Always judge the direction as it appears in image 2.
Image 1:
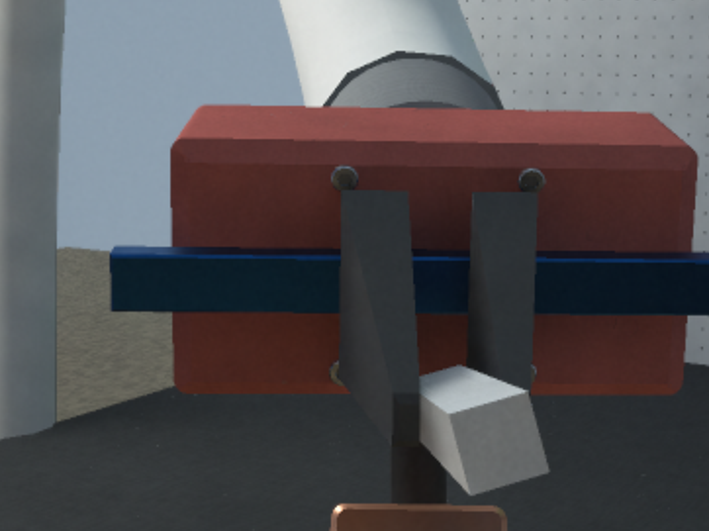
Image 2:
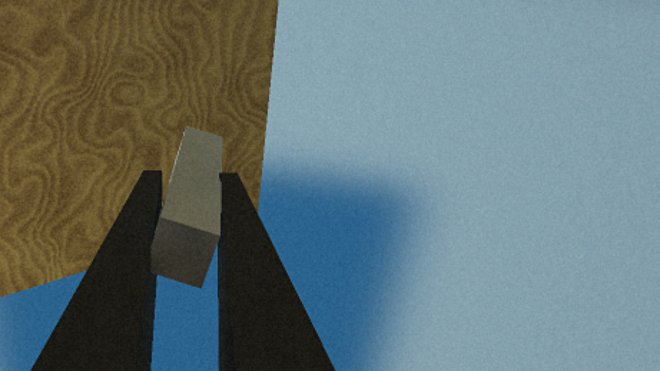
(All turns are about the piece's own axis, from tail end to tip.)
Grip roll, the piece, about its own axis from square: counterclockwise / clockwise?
clockwise
